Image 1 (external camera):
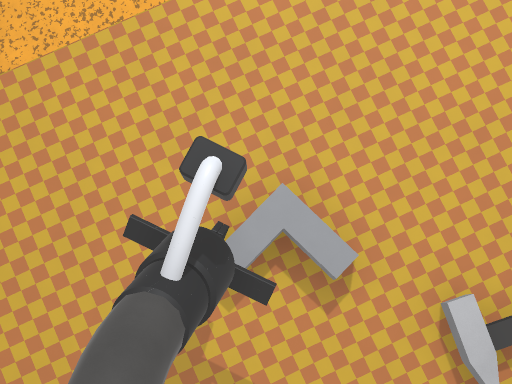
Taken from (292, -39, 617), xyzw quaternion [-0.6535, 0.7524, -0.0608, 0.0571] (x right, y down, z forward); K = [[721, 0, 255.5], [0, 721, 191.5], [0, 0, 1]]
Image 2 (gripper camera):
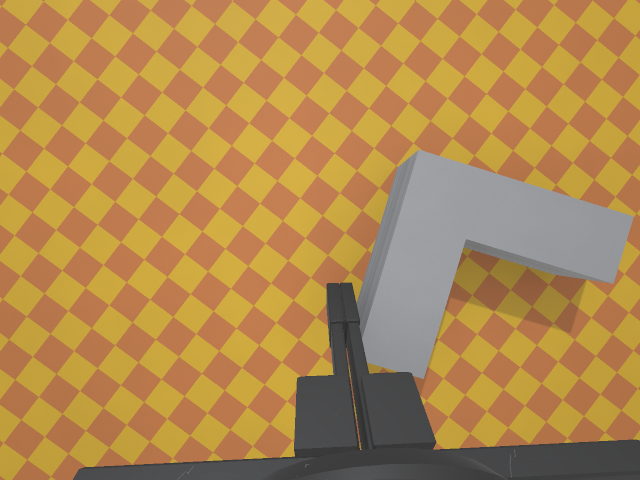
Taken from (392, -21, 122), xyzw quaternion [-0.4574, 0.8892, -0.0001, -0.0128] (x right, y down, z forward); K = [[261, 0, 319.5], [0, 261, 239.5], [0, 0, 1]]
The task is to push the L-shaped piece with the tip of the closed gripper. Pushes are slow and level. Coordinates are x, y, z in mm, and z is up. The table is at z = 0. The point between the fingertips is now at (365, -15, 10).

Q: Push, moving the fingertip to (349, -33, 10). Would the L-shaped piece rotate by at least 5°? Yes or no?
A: Yes
